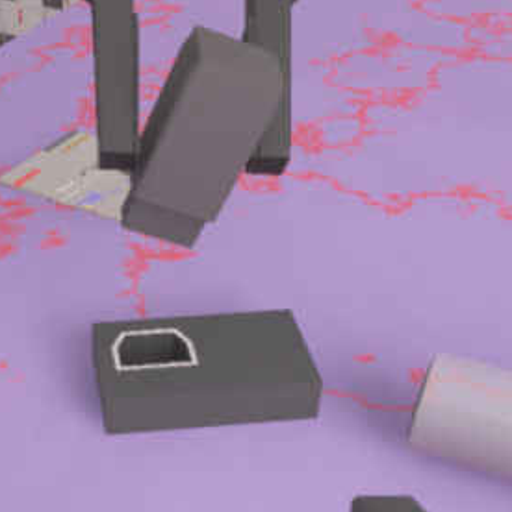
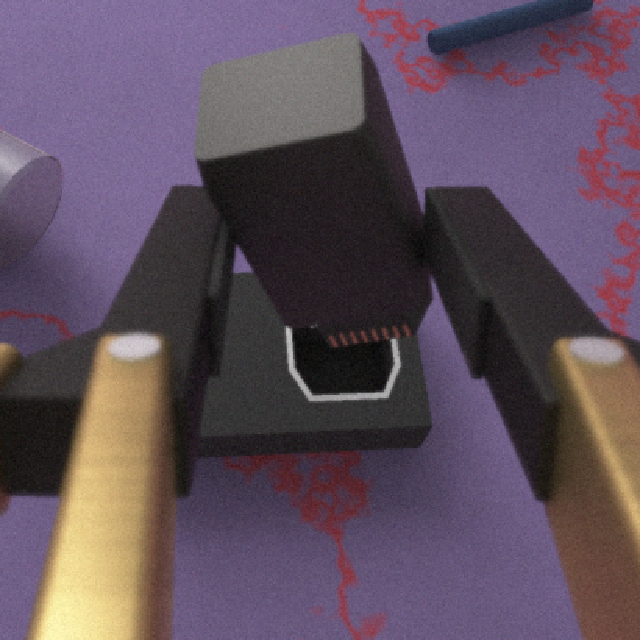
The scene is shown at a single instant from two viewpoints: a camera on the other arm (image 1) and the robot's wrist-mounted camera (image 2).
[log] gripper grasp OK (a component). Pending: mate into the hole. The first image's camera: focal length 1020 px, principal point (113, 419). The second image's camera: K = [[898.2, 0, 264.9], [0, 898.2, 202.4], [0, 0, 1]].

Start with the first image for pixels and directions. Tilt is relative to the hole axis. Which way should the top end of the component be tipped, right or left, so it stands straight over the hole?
It should be tipped left.
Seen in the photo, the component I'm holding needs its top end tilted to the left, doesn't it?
Yes
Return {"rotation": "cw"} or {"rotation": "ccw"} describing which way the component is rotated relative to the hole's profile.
{"rotation": "cw"}
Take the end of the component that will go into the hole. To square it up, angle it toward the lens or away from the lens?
Toward the lens
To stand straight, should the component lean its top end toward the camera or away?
away
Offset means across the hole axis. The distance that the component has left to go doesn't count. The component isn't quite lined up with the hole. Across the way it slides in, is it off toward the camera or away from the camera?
away
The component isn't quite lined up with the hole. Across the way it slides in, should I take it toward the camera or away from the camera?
toward
